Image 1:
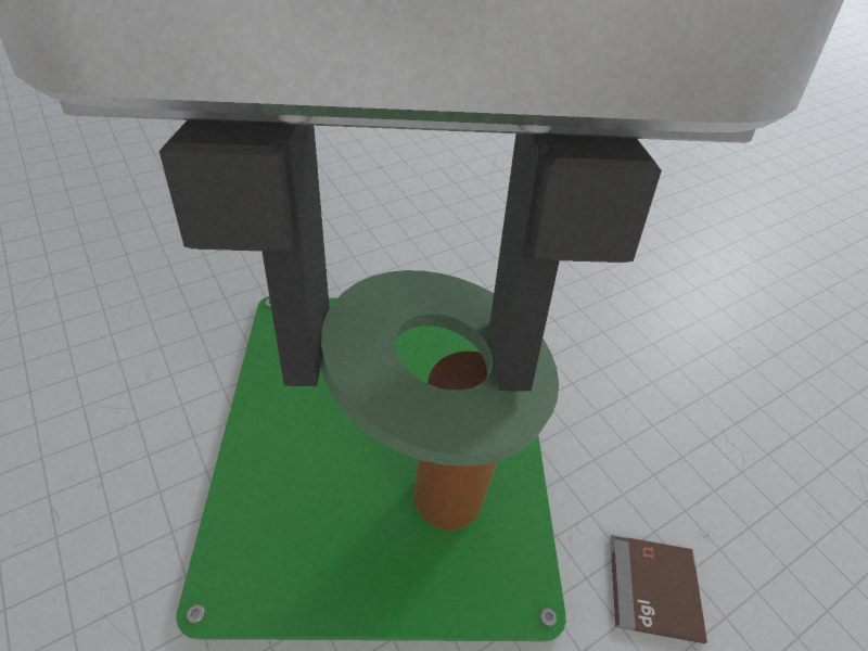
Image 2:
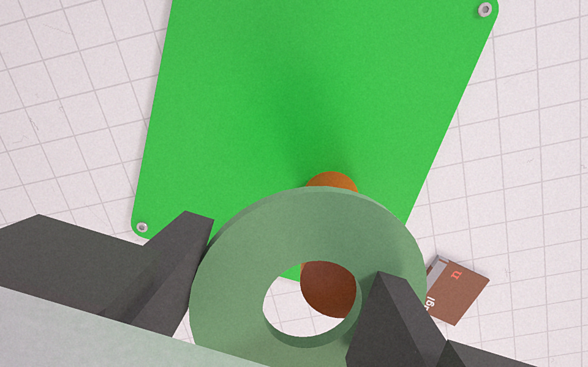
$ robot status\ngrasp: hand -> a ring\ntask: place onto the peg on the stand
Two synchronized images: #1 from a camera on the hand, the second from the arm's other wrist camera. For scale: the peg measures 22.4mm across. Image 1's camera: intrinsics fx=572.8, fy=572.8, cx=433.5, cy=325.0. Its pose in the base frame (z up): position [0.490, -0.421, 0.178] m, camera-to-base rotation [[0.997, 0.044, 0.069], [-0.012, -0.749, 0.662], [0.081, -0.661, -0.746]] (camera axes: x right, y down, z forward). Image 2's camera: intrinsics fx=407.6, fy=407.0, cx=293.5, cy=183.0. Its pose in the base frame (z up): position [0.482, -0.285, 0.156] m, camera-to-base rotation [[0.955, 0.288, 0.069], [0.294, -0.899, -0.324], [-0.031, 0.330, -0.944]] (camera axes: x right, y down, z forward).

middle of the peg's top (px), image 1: (473, 386)
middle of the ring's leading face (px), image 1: (439, 361)
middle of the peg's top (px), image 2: (342, 282)
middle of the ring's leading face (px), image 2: (309, 295)
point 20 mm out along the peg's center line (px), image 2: (350, 334)
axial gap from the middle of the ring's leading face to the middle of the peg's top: 9.7 mm
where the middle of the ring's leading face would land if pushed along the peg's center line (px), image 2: (309, 273)
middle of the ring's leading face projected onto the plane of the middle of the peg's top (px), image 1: (436, 386)
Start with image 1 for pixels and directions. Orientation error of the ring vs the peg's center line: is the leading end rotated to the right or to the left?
left
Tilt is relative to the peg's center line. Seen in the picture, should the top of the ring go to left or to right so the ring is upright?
left
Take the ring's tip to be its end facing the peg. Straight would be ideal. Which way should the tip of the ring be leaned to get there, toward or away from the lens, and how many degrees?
Away from the lens, 6°
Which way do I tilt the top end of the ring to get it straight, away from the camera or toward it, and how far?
Toward the camera, 6 degrees
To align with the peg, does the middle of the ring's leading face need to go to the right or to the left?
right
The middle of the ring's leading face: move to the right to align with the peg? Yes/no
yes
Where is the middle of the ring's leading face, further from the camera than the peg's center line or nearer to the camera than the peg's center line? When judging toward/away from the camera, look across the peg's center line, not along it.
nearer
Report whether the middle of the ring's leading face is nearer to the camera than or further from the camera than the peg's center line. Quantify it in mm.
nearer, 1.9 mm
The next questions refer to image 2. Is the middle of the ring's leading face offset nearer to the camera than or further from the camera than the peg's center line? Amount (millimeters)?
nearer, 3.3 mm
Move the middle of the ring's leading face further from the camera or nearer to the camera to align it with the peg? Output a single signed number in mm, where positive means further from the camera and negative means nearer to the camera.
3.3
